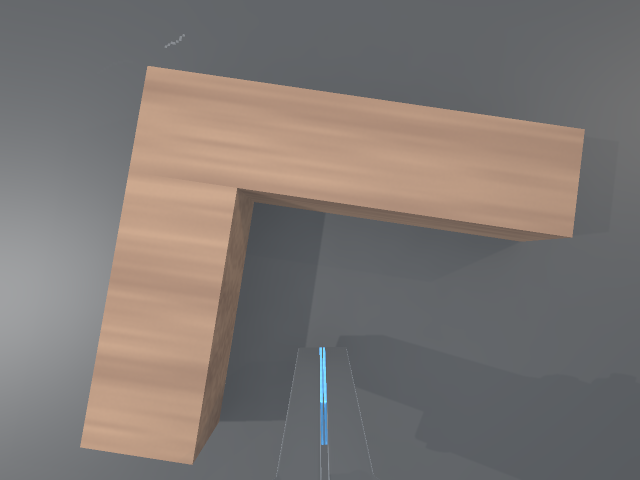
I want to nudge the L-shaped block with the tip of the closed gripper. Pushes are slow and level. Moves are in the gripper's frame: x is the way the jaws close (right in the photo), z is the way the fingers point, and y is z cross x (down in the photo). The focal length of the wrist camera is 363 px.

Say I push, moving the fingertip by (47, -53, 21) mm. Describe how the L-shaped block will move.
It slides, and turns counterclockwise by about 20° (seen from above).
